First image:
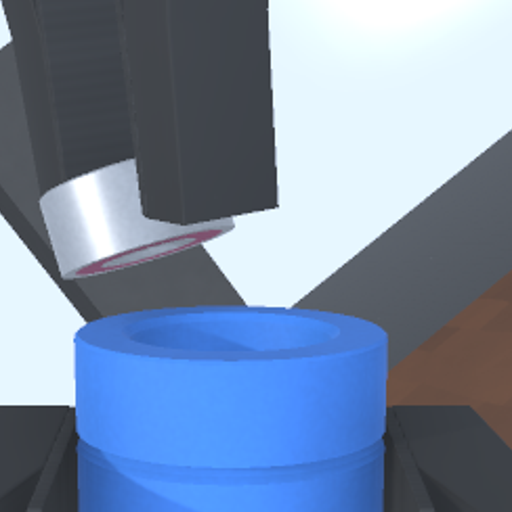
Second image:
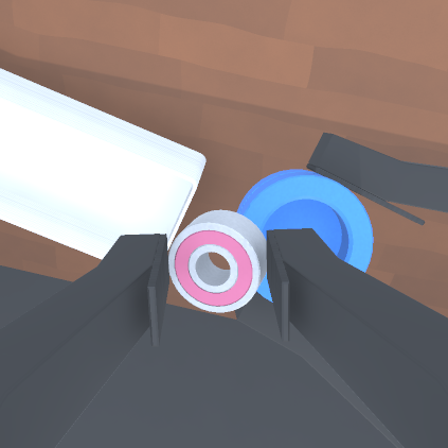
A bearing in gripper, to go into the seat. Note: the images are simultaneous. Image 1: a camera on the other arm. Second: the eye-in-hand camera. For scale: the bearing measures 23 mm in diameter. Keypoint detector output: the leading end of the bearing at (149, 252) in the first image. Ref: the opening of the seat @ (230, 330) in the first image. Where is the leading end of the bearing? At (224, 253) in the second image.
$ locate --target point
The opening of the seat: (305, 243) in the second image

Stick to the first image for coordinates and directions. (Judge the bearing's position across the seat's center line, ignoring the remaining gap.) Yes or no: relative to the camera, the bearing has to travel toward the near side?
Yes
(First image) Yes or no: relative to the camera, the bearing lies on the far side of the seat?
Yes
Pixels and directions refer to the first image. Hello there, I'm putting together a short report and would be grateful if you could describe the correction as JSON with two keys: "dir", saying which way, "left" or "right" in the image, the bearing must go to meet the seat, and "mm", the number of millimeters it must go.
{"dir": "right", "mm": 9.8}
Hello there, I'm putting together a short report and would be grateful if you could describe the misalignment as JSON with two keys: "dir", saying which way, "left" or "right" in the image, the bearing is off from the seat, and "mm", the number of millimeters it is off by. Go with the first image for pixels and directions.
{"dir": "left", "mm": 9.8}
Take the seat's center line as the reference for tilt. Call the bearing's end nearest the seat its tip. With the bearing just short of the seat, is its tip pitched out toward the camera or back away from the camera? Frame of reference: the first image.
Out toward the camera
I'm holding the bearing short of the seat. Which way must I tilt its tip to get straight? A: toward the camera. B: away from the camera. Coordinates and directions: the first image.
B
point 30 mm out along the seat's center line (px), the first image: (230, 61)
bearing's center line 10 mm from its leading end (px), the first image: (126, 177)
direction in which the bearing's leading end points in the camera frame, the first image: [0.29, 0.96, 0.03]
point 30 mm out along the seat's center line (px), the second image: (324, 269)
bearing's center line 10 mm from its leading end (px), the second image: (213, 268)
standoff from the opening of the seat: 6.8 mm
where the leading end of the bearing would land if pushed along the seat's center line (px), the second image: (224, 248)
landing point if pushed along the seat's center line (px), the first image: (149, 304)
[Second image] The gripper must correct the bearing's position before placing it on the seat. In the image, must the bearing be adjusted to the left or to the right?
To the right
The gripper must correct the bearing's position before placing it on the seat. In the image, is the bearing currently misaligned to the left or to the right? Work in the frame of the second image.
To the left
